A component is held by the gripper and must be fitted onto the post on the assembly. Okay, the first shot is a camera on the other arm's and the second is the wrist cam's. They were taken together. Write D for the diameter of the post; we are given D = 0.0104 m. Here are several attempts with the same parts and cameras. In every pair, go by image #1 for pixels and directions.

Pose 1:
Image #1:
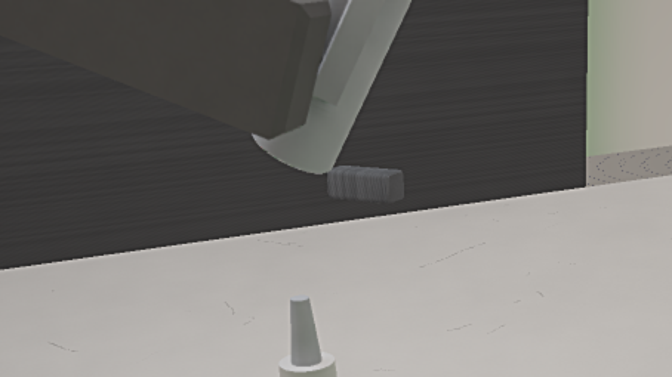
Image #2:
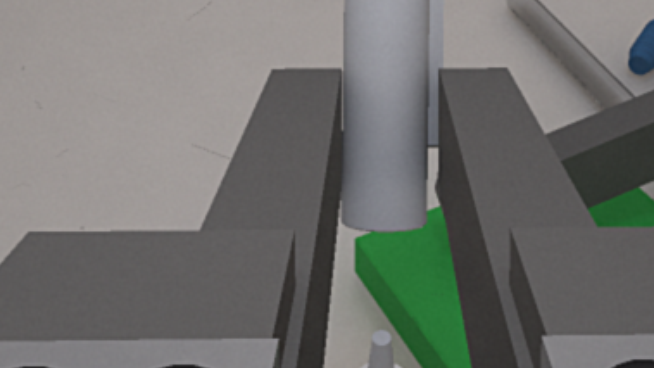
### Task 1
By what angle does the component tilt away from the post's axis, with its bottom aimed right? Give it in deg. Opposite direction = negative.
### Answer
-28
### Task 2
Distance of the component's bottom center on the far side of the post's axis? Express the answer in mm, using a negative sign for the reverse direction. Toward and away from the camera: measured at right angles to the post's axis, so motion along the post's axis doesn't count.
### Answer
-1
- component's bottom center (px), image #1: (291, 150)
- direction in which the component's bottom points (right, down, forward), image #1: [-0.47, 0.74, 0.49]

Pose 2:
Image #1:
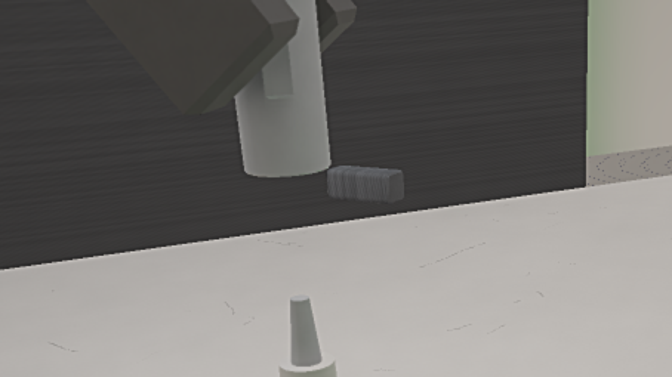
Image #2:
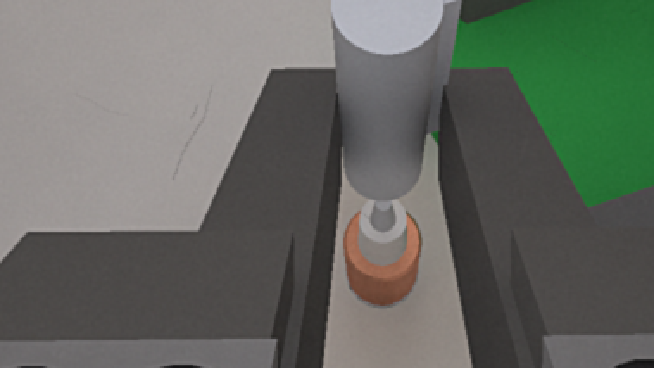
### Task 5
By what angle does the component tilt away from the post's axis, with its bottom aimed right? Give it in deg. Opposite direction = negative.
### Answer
0
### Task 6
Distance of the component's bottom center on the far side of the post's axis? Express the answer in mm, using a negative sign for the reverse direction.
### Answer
0
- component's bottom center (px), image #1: (288, 168)
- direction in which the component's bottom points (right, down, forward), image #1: [0.04, 0.90, 0.43]
